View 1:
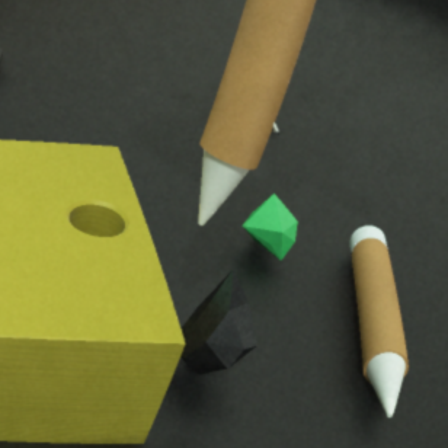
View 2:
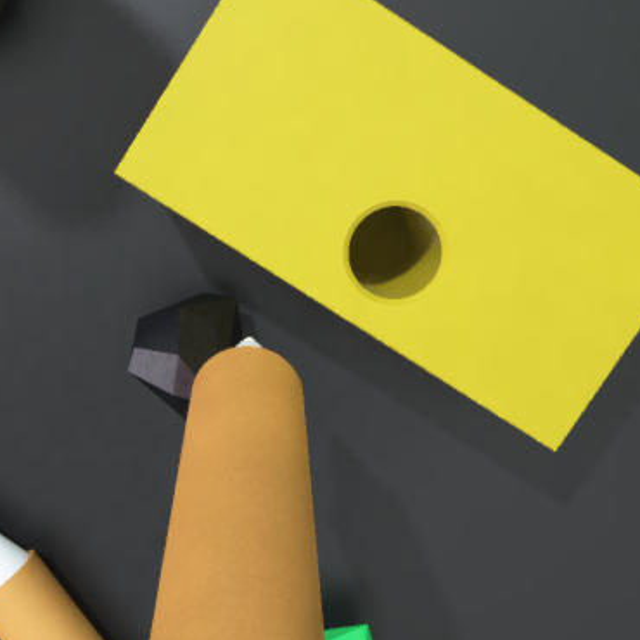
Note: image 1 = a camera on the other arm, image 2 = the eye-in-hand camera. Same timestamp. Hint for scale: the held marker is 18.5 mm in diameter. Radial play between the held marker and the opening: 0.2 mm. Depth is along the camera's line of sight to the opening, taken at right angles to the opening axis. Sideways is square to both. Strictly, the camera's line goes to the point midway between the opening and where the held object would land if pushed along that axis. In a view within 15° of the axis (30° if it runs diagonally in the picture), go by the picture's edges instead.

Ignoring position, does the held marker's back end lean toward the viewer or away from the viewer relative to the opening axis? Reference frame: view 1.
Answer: away
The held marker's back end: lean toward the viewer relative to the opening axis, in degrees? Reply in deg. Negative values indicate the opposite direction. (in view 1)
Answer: -9
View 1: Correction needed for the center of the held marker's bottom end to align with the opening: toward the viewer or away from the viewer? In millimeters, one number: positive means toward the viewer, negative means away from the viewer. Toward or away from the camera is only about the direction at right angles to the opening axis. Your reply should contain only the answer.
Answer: -5
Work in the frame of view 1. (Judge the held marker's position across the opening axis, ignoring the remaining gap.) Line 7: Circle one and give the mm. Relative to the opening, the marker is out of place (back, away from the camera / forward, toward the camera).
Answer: Forward, toward the camera, 5 mm
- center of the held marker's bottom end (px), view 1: [200, 223]
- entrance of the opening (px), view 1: [97, 217]
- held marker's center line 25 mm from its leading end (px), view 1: [230, 150]
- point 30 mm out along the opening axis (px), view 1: [112, 136]
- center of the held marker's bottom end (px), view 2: [249, 341]
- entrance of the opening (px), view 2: [395, 253]
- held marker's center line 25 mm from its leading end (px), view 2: [247, 400]
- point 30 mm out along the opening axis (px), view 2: [420, 272]
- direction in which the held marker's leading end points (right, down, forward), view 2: [-0.01, -0.30, 0.95]
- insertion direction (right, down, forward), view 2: [-0.01, -0.11, 0.99]
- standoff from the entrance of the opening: 11 mm
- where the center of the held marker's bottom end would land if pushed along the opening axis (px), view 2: [250, 330]
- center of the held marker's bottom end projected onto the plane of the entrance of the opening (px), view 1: [192, 252]
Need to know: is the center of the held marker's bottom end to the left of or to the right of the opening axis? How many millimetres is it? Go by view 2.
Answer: left, 29 mm
